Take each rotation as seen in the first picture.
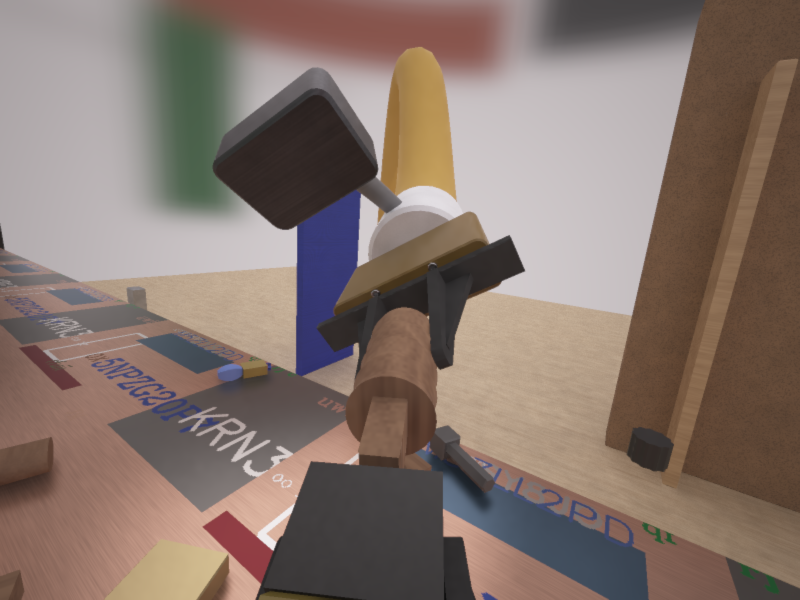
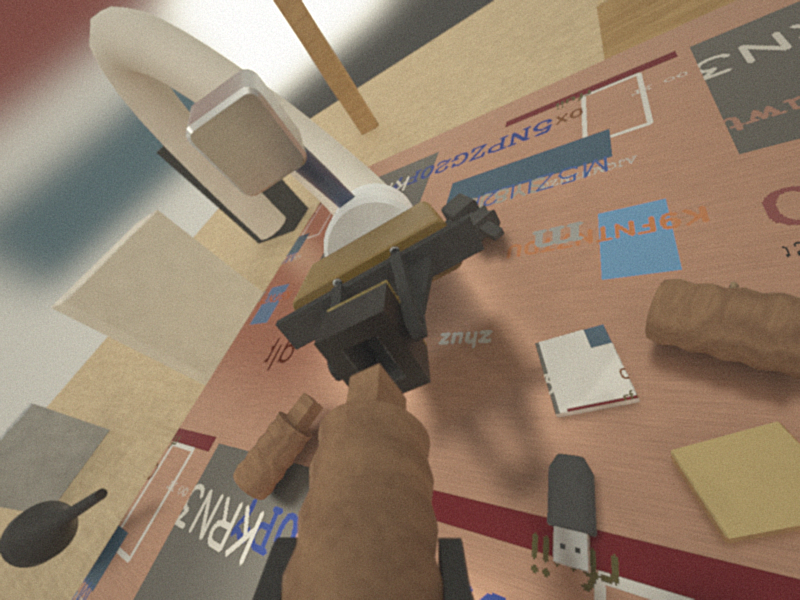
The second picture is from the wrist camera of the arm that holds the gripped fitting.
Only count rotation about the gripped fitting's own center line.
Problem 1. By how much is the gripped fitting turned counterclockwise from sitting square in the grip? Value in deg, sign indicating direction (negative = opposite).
-29
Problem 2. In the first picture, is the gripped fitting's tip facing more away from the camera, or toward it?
Toward
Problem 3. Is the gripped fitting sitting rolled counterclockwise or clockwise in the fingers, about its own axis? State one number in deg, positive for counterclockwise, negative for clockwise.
-29
